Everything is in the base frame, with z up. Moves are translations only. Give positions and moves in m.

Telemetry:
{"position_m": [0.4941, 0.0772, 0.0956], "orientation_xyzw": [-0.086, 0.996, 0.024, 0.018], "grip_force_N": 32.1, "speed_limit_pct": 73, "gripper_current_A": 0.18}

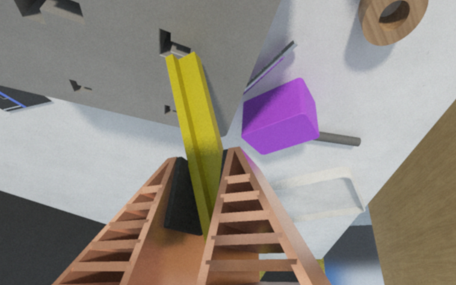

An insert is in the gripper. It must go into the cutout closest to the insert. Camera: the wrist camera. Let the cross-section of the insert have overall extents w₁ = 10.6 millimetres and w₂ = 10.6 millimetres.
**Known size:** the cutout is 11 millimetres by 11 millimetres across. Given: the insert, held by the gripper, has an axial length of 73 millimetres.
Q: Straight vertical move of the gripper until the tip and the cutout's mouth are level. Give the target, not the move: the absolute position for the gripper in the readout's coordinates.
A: [0.4941, 0.0772, 0.0921]
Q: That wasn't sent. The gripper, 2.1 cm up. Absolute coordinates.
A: [0.4941, 0.0772, 0.1166]
